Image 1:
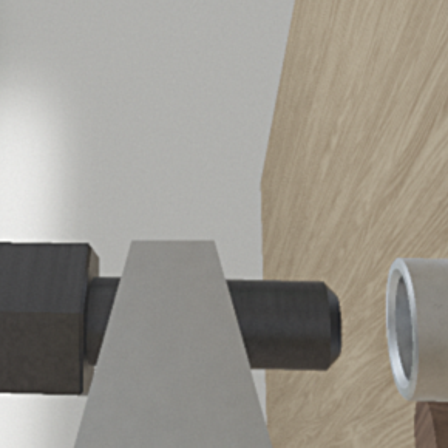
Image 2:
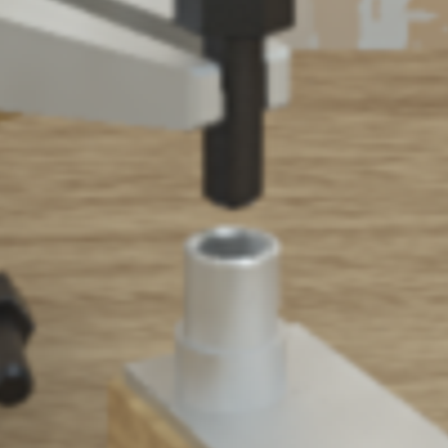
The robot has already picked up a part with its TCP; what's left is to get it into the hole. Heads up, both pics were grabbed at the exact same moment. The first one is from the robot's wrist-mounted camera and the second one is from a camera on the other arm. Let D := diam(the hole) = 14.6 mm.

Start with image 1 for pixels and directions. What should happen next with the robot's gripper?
It's lined up and straight, so push it straight in.
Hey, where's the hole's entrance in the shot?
(399, 327)
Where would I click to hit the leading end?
(337, 325)
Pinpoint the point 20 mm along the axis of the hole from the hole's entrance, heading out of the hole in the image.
(262, 323)
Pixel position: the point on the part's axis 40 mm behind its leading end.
(65, 319)
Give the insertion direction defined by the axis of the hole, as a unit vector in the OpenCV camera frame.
[1.00, 0.01, -0.03]
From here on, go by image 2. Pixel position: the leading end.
(232, 202)
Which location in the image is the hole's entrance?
(232, 243)
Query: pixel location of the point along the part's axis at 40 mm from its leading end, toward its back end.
(234, 7)
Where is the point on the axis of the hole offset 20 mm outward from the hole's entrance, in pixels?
(233, 150)
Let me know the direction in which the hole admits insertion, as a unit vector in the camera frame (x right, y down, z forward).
[-0.05, 0.94, 0.34]
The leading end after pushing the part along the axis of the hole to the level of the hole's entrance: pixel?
(232, 243)
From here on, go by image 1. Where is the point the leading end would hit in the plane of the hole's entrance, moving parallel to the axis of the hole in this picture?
(399, 327)
